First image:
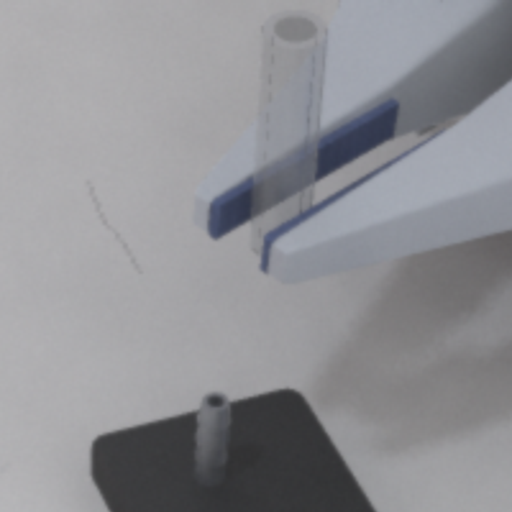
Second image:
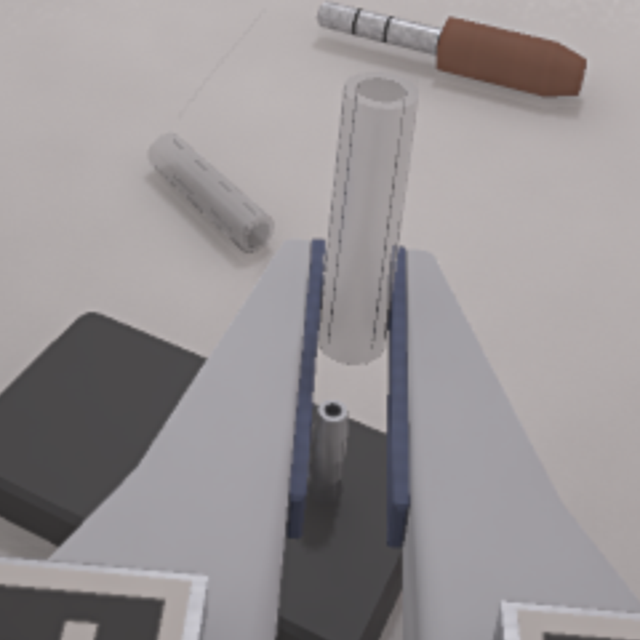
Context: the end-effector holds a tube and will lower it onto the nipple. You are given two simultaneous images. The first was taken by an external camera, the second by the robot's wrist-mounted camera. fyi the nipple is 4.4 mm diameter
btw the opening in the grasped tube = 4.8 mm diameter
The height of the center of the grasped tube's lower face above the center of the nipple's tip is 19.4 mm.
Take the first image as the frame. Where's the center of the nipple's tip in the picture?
[215, 401]
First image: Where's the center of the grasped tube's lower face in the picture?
[279, 242]
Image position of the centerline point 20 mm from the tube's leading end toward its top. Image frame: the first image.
[289, 105]
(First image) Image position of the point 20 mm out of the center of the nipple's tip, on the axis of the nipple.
[226, 277]
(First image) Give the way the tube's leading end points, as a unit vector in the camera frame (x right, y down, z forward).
[0.04, 0.59, 0.80]
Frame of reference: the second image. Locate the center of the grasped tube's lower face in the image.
[350, 342]
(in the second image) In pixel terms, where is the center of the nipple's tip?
[333, 410]
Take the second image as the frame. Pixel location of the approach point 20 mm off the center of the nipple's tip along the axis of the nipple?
[347, 275]
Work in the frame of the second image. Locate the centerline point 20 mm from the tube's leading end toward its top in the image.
[370, 179]
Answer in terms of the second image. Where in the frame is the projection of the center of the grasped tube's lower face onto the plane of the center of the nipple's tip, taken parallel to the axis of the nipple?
[335, 478]
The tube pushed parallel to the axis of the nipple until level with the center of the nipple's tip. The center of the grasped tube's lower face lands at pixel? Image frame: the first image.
[265, 362]
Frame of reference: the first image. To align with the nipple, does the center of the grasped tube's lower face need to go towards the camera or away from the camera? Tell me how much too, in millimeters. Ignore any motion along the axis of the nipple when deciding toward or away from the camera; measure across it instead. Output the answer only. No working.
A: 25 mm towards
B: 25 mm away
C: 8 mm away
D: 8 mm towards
D
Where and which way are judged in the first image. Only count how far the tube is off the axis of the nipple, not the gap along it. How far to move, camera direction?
8 mm toward the camera.
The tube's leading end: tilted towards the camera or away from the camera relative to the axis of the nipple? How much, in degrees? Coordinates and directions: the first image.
1° away
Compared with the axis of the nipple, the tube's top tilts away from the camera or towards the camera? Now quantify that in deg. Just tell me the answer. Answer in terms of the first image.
1° towards
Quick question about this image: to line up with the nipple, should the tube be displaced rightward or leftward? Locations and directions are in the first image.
It should be displaced leftward.
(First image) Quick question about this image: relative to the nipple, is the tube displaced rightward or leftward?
It's displaced rightward.
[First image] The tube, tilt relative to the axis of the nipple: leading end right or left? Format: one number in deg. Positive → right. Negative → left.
+2
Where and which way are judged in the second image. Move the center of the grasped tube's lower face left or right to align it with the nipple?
left
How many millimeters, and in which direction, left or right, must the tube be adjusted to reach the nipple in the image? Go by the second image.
1 mm, left
